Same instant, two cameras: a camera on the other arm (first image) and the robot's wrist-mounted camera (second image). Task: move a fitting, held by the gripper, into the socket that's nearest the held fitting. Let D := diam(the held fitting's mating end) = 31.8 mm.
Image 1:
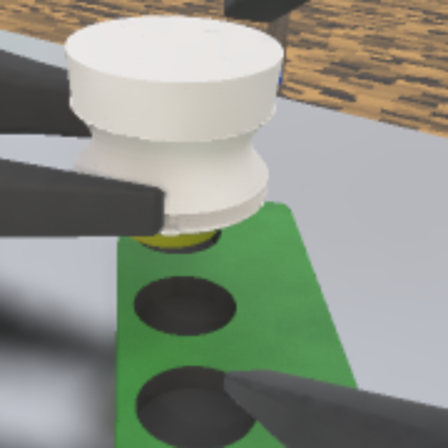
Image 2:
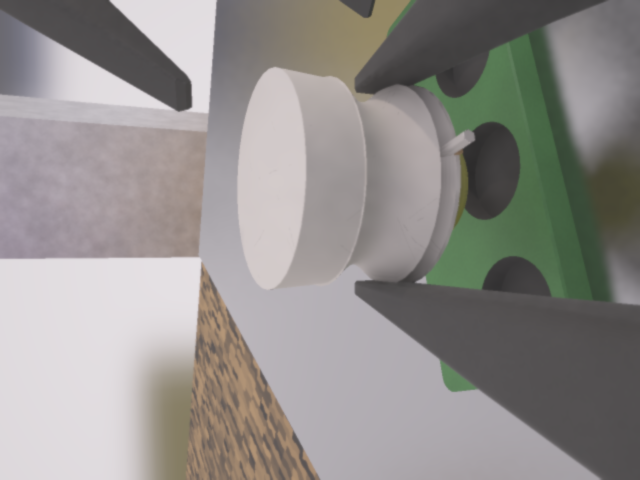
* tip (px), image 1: [169, 222]
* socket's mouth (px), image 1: [184, 304]
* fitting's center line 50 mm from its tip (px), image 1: [174, 60]
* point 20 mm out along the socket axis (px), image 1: [187, 249]
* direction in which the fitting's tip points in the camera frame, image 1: [-0.03, 0.84, 0.55]
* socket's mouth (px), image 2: [485, 171]
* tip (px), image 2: [436, 188]
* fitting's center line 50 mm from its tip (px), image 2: [279, 181]
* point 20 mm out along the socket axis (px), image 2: [434, 168]
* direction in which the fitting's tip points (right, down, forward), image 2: [0.92, 0.00, 0.39]
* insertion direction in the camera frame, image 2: [0.92, 0.00, 0.39]
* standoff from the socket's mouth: 24.3 mm
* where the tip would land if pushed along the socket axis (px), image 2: [501, 191]
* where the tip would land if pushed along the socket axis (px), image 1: [167, 288]

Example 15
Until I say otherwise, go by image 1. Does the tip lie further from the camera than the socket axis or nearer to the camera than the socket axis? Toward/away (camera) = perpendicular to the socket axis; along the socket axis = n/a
further

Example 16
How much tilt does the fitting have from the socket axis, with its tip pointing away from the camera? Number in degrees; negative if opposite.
0

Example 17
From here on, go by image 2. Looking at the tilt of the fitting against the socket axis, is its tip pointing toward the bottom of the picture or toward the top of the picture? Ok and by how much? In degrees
0°
